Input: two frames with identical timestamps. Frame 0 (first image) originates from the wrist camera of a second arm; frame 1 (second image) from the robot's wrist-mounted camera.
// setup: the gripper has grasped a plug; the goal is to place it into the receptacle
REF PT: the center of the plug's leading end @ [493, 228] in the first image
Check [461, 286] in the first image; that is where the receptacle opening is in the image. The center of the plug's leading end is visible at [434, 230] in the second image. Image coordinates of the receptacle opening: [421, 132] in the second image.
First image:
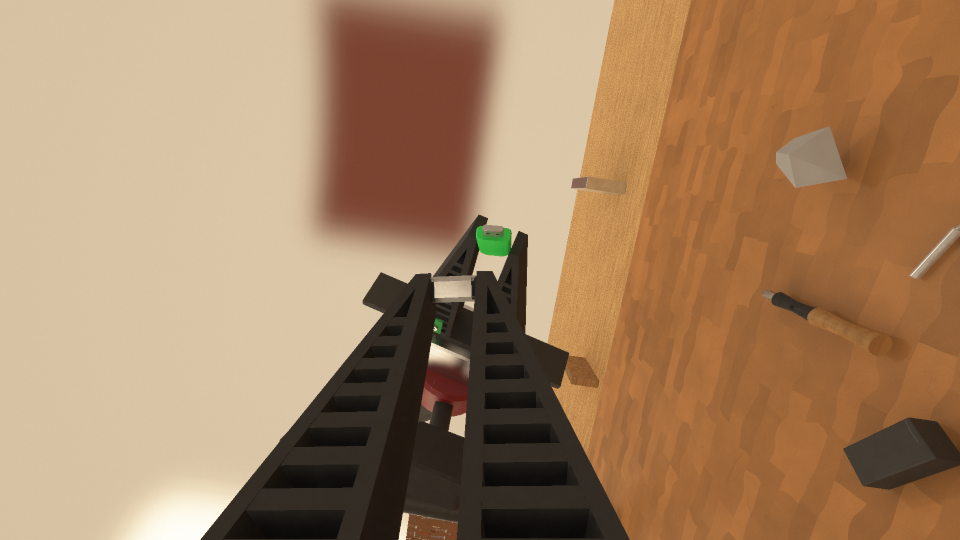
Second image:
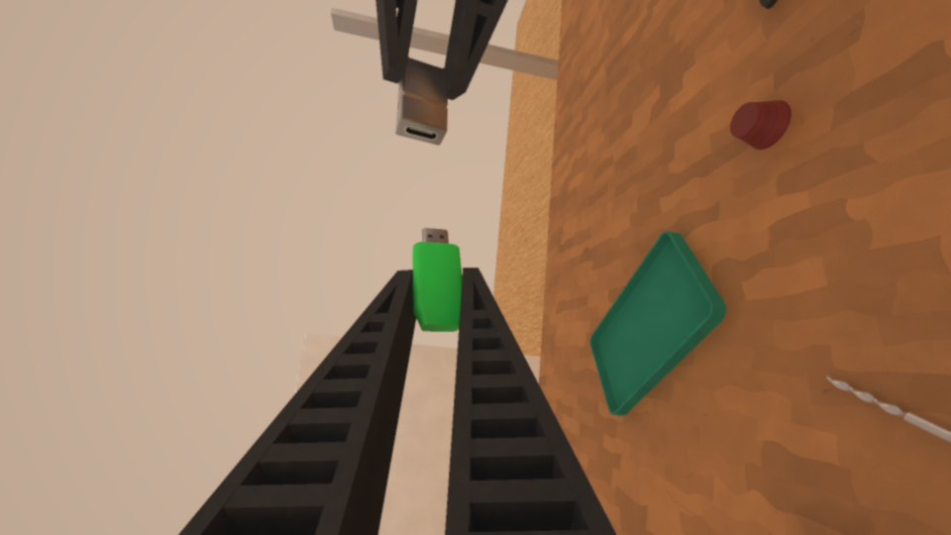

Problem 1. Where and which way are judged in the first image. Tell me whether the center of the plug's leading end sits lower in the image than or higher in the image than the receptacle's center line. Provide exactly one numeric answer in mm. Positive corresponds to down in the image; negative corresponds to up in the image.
-22
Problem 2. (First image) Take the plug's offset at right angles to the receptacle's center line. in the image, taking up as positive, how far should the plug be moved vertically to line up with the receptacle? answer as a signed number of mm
-22 mm
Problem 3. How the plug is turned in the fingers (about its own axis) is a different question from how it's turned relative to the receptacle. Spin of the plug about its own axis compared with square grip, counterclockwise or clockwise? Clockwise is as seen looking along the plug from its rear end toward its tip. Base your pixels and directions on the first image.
clockwise
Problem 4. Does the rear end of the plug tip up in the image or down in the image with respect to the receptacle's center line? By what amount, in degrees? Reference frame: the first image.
12 degrees down
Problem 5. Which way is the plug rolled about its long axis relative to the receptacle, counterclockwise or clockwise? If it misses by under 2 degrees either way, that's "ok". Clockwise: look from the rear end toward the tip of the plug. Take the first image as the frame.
counterclockwise
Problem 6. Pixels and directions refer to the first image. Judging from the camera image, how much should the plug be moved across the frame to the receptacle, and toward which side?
10 mm toward the left
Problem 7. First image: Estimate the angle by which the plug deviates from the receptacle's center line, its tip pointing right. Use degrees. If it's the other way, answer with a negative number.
0
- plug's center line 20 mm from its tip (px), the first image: [494, 243]
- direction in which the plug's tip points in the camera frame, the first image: [-0.07, -0.22, -0.97]
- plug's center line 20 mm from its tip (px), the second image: [437, 284]
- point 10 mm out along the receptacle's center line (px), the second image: [420, 162]
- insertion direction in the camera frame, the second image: [-0.02, -0.92, 0.39]
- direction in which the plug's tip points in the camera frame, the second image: [-0.10, -0.83, 0.55]
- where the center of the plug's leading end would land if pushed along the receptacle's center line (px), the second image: [435, 183]
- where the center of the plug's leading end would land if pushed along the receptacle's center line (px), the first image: [491, 221]
